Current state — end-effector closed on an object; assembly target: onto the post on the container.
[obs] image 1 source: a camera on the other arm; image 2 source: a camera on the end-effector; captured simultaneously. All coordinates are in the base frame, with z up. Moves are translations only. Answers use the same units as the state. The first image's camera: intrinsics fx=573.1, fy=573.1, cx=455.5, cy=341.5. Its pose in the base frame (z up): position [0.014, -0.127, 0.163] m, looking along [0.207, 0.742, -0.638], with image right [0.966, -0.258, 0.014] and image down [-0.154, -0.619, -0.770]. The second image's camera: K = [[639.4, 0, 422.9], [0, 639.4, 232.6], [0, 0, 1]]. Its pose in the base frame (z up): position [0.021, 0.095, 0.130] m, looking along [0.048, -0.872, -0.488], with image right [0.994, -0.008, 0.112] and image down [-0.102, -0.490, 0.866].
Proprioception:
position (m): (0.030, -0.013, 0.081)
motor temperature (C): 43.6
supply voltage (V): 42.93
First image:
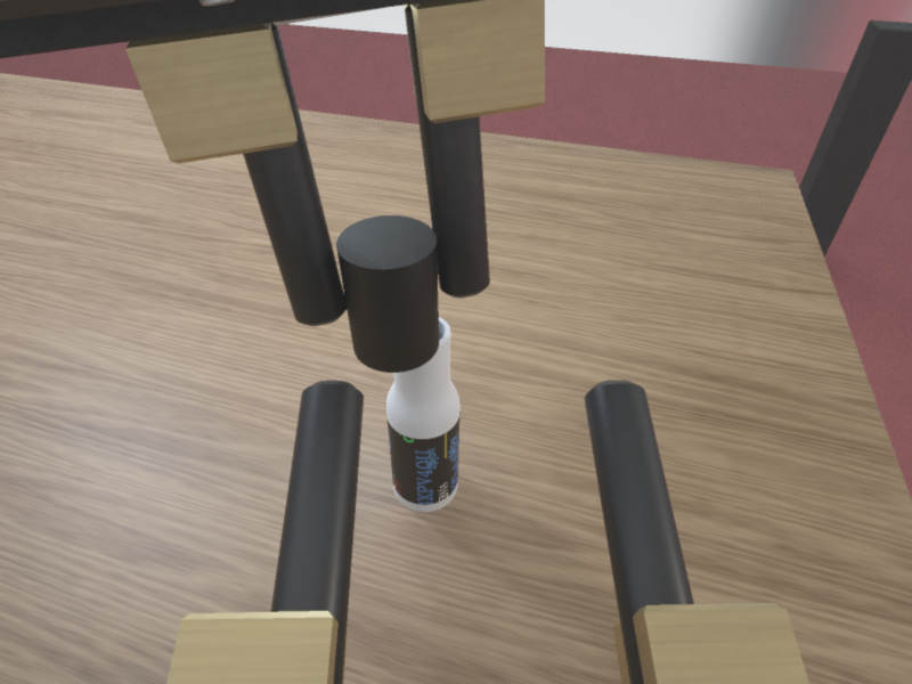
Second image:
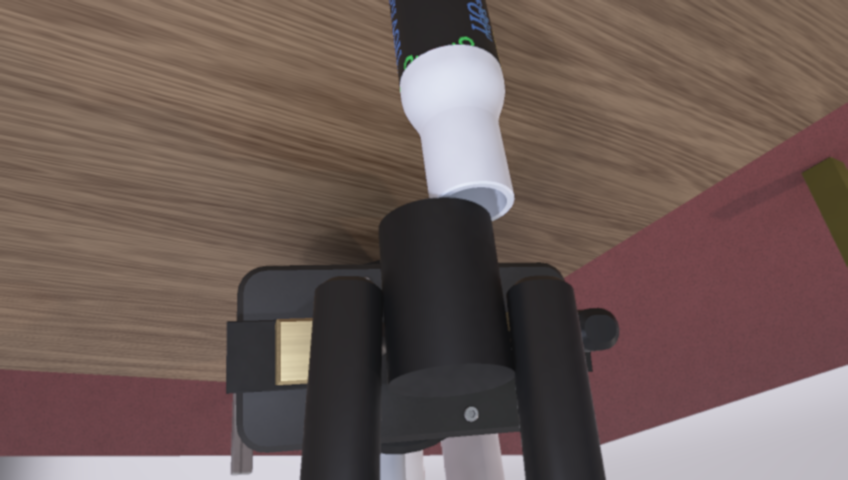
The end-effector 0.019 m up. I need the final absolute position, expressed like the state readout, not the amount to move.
(0.030, -0.013, 0.100)
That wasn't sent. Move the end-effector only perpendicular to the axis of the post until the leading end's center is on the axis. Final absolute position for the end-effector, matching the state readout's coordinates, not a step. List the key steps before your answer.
Now at (0.030, -0.013, 0.081)
Move by (0.007, 0.005, 0.000)
x: 0.030 + 0.007 = 0.037
y: -0.013 + 0.005 = -0.008
z: 0.081 + 0.000 = 0.081
Answer: (0.037, -0.008, 0.081)
